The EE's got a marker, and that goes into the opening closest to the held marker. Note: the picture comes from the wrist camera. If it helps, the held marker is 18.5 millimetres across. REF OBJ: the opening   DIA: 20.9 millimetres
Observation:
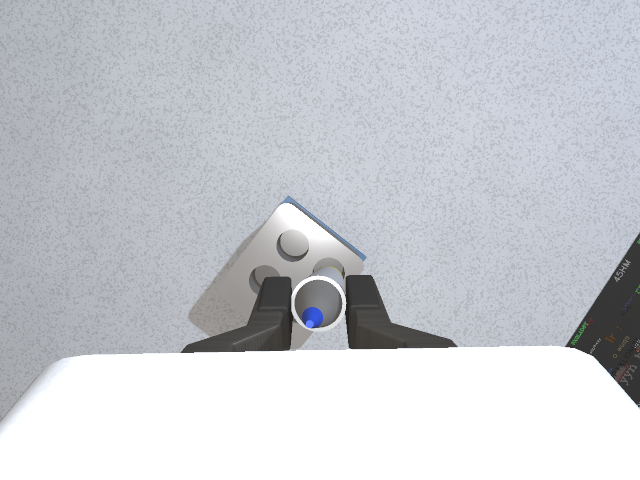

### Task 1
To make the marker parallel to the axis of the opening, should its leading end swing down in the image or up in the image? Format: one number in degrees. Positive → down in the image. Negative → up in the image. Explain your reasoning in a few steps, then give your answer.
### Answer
Leading end at (327, 281)
50 mm back along its center line: (324, 288)
If it were straight, that would be at (328, 304)
The difference has a component of 15.4 px up in the image
At about 2.09 px/mm, that's 15.4 / 2.09 = 7.4 mm
Its back end leans asin(7.4 / 50) = 9° that way, so its leading end points down in the image
Answer: -9

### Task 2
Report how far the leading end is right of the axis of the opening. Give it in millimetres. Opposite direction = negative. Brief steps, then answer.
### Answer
Leading end at (327, 281), opening at (328, 273)
Gap along the axis ≈ 23.2 mm
Pushed straight in, it lands at (327, 273)
Its miss has a component of 1.4 px left
Scale that way ≈ 1.56 px/mm
Offset = 1.4 / 1.56 = 0.9 mm
Answer: -0.9

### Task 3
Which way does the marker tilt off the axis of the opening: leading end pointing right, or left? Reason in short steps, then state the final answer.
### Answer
Leading end at (327, 281)
50 mm back along its center line: (324, 288)
If it were straight, that would be at (328, 304)
The difference has a component of 4.2 px left
At about 2.14 px/mm, that's 4.2 / 2.14 = 2.0 mm
Its back end leans asin(2.0 / 50) = 2° that way, so its leading end points right
Answer: Right

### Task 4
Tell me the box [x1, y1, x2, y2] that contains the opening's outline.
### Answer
[312, 257, 344, 289]

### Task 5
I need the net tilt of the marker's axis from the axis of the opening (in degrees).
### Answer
9
